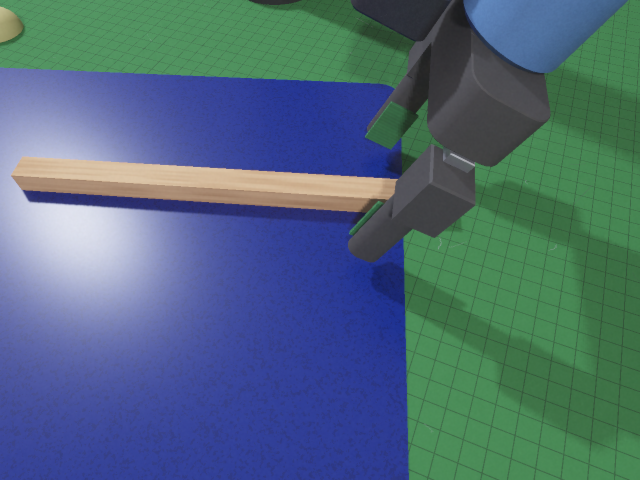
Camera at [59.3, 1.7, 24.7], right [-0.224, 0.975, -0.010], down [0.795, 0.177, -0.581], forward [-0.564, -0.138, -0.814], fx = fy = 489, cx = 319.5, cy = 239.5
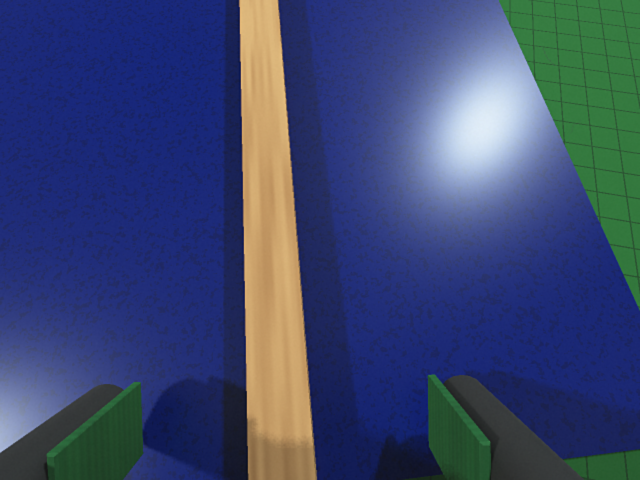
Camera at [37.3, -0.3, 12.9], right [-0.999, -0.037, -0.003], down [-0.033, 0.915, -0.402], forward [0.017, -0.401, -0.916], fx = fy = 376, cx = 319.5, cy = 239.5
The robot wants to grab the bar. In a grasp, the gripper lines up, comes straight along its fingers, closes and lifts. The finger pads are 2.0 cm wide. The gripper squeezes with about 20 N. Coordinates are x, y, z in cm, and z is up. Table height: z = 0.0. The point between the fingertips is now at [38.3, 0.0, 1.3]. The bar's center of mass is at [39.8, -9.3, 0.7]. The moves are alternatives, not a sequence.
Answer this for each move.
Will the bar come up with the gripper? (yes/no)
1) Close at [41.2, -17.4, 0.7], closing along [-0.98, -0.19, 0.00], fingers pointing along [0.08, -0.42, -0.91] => yes
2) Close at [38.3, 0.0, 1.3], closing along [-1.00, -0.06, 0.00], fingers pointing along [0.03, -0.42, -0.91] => yes
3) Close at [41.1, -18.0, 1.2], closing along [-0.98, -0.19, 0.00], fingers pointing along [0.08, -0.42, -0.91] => yes
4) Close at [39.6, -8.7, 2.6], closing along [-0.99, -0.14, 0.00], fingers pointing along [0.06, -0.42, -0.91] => no
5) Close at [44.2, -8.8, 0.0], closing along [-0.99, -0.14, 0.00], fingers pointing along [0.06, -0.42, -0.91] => no
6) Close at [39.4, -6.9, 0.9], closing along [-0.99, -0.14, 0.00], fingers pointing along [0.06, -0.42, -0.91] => yes
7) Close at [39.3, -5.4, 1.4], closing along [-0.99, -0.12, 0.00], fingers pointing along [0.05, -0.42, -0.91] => yes
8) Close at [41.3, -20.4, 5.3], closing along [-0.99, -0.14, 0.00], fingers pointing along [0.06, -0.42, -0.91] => no
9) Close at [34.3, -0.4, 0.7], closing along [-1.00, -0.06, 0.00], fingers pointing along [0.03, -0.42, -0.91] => no
